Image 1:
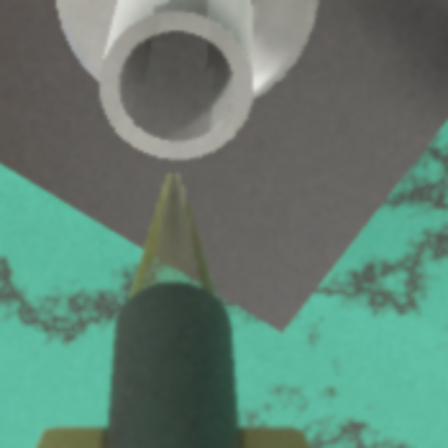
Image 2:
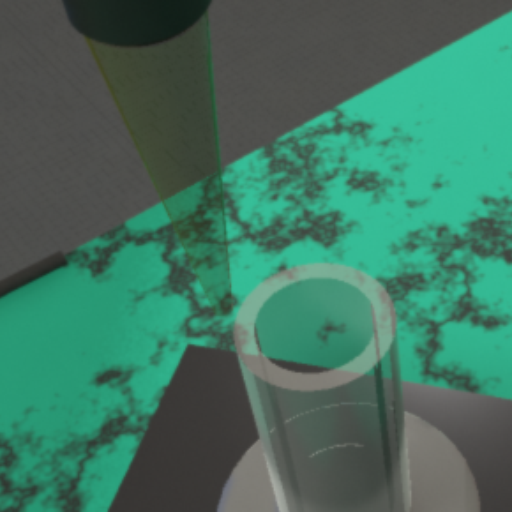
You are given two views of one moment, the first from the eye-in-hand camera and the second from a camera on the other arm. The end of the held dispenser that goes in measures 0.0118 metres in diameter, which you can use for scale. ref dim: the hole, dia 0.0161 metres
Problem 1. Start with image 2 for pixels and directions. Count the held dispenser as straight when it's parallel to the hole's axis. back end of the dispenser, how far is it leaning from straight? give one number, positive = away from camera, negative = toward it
-2°

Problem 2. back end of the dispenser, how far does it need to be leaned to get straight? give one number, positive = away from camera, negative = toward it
+2°

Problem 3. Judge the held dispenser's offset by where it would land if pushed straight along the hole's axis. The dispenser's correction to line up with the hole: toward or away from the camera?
Away

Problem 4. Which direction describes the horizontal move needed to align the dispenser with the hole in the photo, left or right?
Right

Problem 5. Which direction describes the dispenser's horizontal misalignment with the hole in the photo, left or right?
Left

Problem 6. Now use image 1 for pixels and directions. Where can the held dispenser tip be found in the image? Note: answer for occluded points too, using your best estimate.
(173, 180)

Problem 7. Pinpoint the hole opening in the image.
(176, 87)

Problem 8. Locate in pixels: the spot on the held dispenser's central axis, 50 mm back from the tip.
(173, 349)

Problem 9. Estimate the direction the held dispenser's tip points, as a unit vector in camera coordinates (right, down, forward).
[0.00, -0.45, 0.89]

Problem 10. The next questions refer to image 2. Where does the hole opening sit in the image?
(315, 323)

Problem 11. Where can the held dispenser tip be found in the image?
(223, 309)

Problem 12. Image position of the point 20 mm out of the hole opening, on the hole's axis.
(296, 217)

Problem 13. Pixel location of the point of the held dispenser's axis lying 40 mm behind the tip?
(155, 55)

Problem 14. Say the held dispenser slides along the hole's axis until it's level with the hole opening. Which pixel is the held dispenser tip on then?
(233, 346)

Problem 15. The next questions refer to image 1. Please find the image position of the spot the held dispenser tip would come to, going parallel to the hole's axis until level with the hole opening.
(175, 160)
